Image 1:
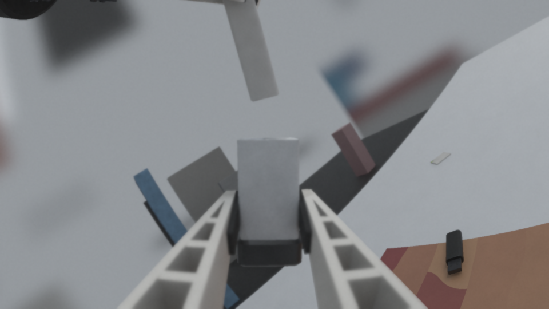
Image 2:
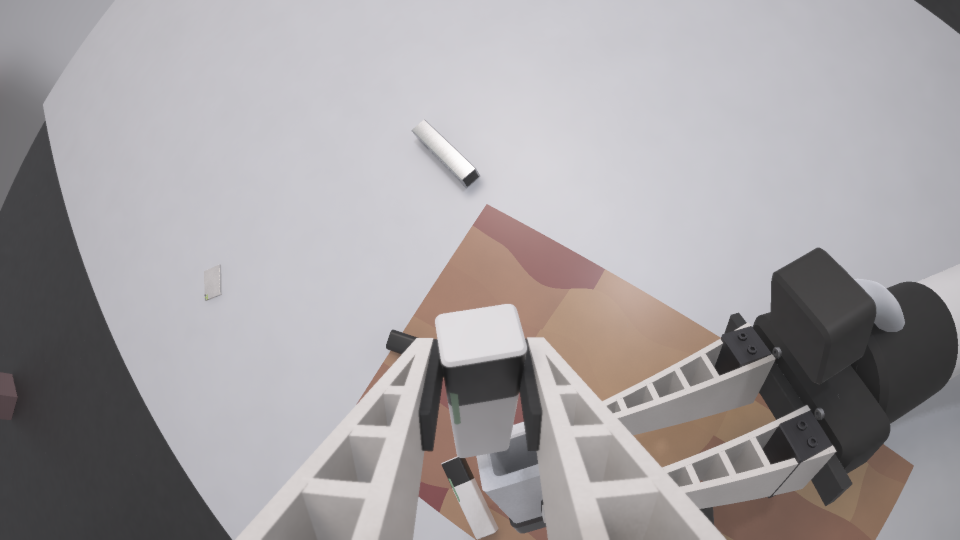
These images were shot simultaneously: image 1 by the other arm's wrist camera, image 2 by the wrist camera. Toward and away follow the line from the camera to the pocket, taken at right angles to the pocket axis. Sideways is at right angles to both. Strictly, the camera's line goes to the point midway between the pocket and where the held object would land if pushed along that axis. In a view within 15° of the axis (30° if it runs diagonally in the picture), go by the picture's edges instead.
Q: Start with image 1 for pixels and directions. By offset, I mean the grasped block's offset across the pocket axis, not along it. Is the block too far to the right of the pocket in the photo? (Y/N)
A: N
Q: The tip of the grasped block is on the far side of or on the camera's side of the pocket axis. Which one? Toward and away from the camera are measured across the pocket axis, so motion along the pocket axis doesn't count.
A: far side
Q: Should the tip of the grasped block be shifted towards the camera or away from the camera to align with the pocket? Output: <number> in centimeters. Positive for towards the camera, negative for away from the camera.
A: 0.6
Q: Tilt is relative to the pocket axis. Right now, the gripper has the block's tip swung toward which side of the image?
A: Right
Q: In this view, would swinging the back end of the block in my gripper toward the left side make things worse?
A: Yes
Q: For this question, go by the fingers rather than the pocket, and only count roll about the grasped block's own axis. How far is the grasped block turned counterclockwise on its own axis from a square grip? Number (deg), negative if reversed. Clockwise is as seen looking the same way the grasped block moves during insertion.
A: 10
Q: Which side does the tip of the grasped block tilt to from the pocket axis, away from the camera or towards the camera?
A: away
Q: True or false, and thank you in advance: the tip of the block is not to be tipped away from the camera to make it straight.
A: True
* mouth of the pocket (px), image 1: (268, 138)
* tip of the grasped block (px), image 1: (265, 95)
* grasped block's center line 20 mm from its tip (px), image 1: (252, 47)
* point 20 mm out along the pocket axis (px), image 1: (267, 85)
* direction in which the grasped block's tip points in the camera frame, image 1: [0.25, 0.89, 0.39]
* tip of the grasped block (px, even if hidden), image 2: (480, 437)
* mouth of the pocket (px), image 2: (514, 453)
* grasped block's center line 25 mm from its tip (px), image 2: (480, 405)
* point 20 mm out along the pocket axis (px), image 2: (495, 423)
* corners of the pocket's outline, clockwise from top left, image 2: (487, 445), (534, 429), (543, 461), (493, 476)
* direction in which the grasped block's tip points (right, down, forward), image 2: [0.01, 0.61, 0.79]
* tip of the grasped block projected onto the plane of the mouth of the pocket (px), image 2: (498, 461)
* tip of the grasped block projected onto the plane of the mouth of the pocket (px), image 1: (265, 138)
